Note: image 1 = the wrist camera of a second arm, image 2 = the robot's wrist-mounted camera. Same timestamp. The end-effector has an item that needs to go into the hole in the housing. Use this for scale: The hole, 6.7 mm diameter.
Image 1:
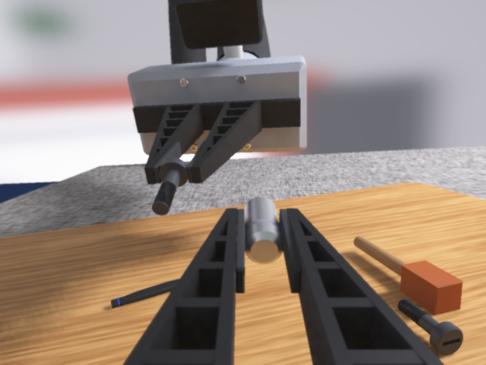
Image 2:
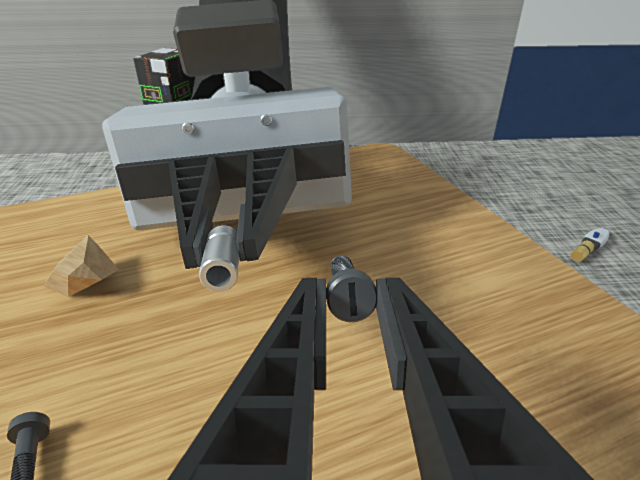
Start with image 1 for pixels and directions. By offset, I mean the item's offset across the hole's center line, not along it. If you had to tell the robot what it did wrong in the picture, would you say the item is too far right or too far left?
I'd say it's too far left.
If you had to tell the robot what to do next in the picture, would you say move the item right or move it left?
I'd say move it right.
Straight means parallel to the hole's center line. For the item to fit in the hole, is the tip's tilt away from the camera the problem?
Yes
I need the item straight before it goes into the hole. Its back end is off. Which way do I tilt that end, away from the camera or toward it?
Away from the camera.
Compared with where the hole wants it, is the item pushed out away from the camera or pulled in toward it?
Pushed out
